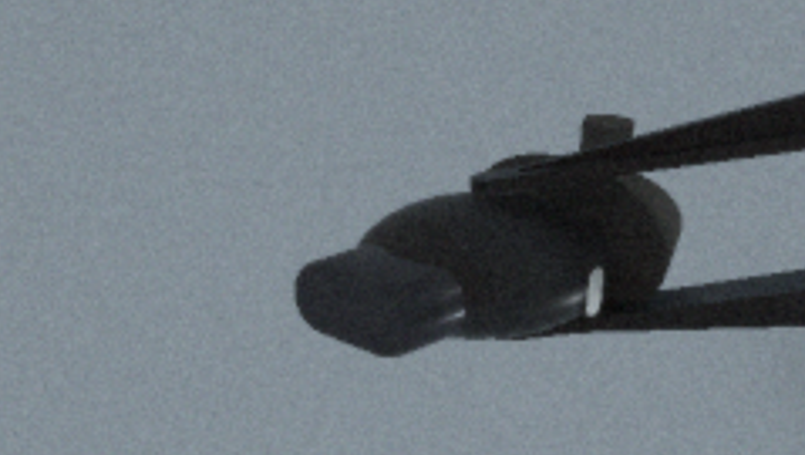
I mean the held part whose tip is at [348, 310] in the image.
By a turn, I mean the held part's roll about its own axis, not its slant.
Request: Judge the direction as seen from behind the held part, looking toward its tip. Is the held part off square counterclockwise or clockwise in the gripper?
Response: counterclockwise
